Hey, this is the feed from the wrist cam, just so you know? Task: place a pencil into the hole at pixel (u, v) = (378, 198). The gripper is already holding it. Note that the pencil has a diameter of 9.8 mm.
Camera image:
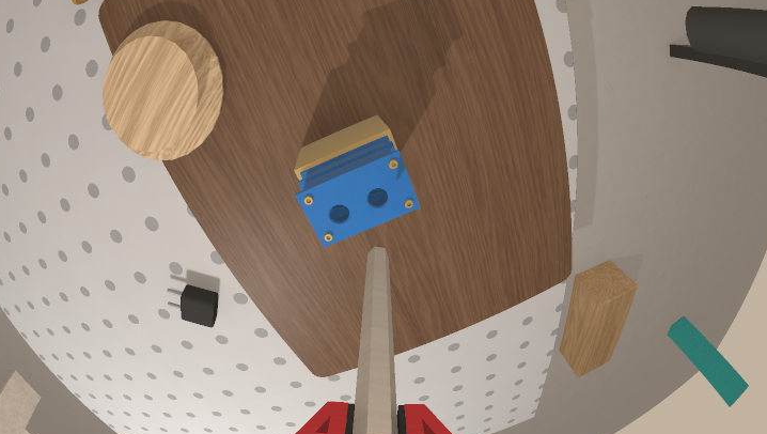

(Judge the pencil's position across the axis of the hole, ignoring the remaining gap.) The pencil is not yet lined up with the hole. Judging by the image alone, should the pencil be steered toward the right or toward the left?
Toward the right

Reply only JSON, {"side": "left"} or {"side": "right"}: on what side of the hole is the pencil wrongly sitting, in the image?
{"side": "left"}

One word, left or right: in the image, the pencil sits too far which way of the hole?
left

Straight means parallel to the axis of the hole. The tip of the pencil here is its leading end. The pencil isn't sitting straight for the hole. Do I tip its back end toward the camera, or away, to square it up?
Away

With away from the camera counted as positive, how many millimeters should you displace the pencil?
-14.5 mm

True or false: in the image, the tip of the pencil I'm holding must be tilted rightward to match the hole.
False

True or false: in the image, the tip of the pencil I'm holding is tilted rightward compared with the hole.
True
